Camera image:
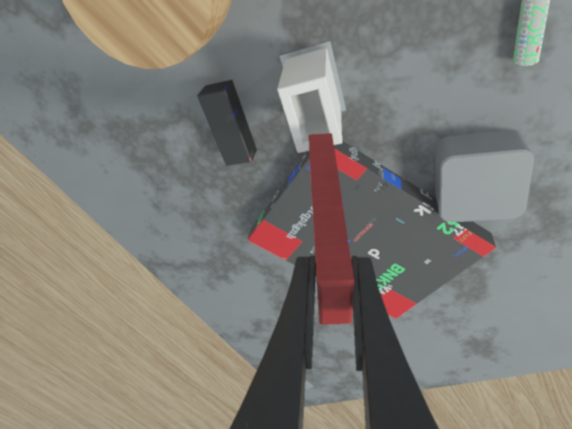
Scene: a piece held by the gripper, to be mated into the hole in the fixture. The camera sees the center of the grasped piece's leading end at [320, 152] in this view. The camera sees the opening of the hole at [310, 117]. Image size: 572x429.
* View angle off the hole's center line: 24.7°
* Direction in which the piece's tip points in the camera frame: [0.01, -0.66, 0.75]
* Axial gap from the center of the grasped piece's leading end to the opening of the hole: 3 mm
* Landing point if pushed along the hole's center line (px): [320, 149]
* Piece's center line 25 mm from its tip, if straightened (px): [319, 182]
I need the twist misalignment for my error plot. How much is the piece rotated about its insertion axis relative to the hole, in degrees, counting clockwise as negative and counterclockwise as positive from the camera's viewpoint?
-12.8°
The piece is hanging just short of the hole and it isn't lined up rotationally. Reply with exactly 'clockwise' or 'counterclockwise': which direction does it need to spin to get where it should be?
counterclockwise
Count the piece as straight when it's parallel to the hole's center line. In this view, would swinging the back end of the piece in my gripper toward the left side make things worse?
No
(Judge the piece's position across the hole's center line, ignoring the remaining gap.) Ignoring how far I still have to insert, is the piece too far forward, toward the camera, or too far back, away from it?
It's too far back.
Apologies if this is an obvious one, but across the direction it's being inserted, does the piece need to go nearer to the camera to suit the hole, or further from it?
nearer
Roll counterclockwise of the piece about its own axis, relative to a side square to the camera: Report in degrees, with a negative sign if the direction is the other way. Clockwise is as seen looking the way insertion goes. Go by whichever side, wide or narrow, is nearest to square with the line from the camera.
-3.6
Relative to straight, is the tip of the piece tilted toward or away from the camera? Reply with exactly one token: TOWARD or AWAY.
TOWARD
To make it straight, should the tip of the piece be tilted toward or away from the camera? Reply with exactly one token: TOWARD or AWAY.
AWAY
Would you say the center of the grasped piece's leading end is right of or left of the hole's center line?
Right
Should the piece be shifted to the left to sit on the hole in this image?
Yes
